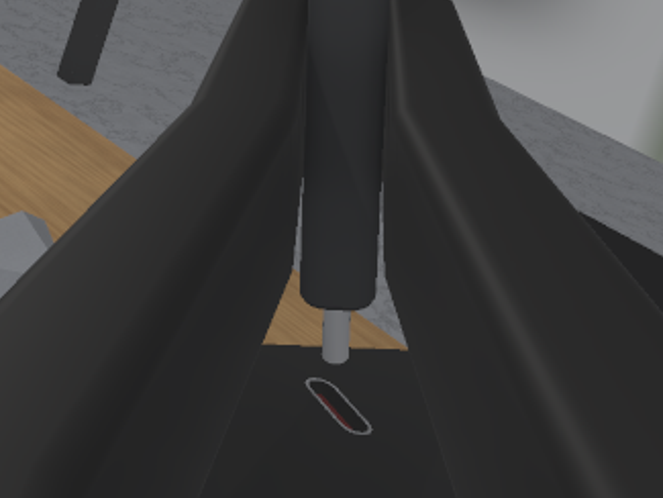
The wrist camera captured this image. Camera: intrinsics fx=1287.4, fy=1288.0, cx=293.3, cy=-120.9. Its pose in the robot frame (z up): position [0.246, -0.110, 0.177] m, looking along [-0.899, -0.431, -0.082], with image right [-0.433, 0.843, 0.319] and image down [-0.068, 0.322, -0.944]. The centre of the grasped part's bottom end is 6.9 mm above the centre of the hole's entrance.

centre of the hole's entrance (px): (337,405)
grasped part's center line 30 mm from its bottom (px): (347,44)
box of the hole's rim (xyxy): [308, 380, 368, 432]
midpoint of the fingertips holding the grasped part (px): (346,69)
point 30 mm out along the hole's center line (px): (439,117)
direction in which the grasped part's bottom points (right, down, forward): [-0.03, 0.97, 0.25]
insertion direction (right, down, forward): [-0.32, 0.94, 0.08]
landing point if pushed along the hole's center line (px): (312,405)
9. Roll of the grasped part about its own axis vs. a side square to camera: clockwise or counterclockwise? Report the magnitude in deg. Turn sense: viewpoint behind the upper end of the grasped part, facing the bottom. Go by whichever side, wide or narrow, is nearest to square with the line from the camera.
0.0°
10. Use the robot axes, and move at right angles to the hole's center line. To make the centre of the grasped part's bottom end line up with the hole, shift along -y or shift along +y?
+y
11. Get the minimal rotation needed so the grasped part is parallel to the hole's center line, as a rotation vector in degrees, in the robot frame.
[-11, -17, 0]
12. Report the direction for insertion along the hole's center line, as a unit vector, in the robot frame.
[0.00, 0.00, -1.00]
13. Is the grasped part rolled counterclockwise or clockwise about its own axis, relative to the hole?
clockwise
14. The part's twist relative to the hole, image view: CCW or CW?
CW
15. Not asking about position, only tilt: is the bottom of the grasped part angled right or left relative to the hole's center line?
right
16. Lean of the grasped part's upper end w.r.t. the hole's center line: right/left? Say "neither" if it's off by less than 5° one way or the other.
left
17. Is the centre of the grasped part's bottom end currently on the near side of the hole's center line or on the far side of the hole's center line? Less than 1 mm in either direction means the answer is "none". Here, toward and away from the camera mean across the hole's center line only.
near side
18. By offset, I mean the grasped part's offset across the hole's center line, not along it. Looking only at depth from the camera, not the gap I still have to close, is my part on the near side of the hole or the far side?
It's on the near side.
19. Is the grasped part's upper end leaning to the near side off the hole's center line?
yes
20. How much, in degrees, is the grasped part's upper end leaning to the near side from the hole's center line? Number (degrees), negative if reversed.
13.2
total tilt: 19.6°
